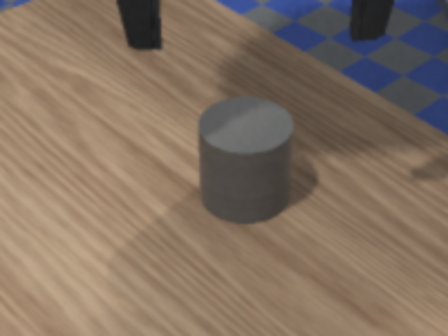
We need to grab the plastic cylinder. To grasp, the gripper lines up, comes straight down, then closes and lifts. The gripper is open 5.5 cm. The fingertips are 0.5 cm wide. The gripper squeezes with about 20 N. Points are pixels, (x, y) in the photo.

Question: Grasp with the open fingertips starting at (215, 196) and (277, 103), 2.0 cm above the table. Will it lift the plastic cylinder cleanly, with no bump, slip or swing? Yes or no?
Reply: Yes
